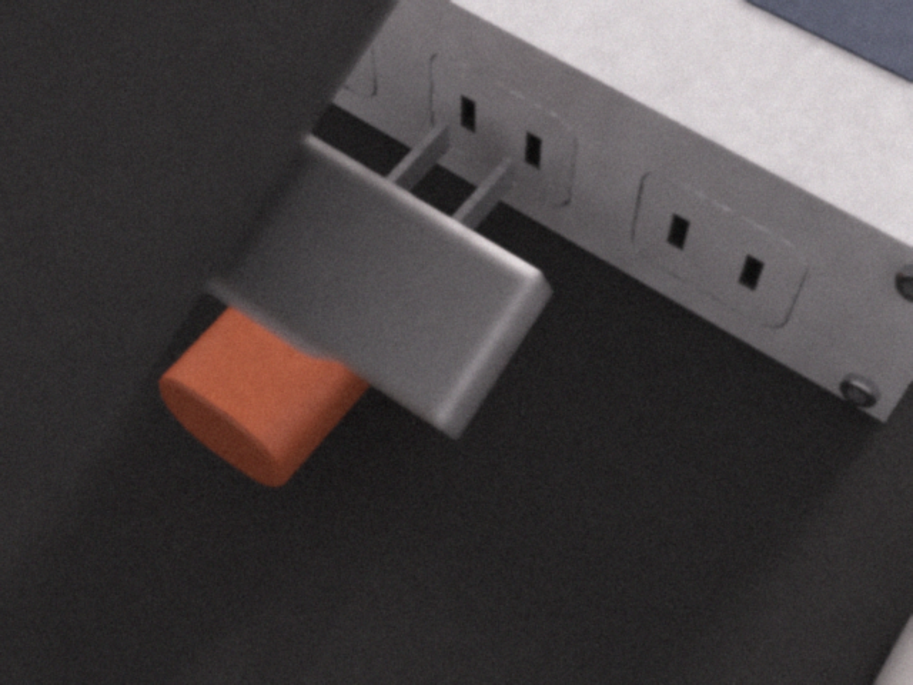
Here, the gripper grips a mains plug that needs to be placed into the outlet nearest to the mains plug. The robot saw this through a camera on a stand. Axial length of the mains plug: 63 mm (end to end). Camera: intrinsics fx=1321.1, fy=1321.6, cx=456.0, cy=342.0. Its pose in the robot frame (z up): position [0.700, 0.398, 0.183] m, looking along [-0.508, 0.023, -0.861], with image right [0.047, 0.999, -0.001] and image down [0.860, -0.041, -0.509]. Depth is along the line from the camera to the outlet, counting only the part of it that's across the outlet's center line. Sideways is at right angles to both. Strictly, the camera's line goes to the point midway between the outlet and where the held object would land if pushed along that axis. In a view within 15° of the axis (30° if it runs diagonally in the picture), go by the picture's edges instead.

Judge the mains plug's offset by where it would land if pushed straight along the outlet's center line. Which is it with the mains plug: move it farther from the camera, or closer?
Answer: Move it closer to the camera, 2.1 mm.
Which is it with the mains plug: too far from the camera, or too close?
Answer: Too far from the camera, 2.1 mm.
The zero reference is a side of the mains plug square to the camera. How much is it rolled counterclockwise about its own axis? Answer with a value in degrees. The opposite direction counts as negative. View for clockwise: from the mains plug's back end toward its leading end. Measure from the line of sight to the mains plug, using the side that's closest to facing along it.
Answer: 25
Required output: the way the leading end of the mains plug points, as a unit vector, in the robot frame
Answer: [-0.78, 0.63, 0.00]
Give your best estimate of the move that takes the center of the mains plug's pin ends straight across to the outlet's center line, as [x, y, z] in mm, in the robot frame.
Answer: [0.9, 1.1, 1.7]
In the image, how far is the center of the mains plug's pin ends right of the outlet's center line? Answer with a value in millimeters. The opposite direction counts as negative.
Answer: -0.6
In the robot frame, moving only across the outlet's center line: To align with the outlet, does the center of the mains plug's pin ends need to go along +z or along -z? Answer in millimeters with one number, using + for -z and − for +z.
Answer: -1.7
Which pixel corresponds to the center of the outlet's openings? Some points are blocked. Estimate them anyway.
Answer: (500, 132)
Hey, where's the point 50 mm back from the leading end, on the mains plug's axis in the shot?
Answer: (277, 371)
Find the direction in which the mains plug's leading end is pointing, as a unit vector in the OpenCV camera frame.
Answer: [0.59, -0.70, 0.41]
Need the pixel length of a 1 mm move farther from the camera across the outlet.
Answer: 3.4
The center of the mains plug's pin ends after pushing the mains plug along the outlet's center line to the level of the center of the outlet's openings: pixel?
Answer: (493, 135)
